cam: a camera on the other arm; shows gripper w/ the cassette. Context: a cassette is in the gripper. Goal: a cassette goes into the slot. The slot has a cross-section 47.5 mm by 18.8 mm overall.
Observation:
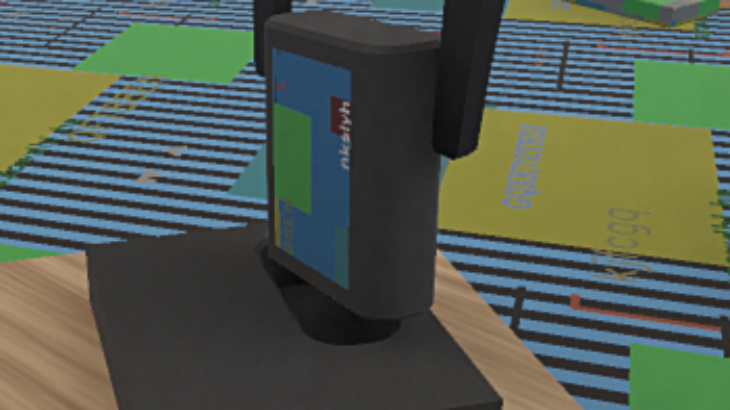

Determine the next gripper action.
Swing the cassette's tail end 2.3° to the right and 6.5° toward the viewer, pivoting on its leading end. Turn it 13.0° clockwise, as seen from its tail end. Shift the cassette 4.7 mm to the left and 4.5 mm away from the viewer. Then guide it straight in.
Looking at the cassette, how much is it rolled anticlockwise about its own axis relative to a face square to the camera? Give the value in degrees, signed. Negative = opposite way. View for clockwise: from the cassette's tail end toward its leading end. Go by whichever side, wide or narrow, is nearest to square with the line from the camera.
33.0
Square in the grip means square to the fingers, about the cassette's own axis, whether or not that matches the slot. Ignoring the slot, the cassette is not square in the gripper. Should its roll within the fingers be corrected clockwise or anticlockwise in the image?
Anticlockwise
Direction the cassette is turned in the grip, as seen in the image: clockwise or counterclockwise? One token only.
clockwise
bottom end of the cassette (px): (345, 279)
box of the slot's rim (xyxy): [261, 233, 393, 341]
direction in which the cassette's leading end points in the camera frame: [0.06, 0.92, 0.40]
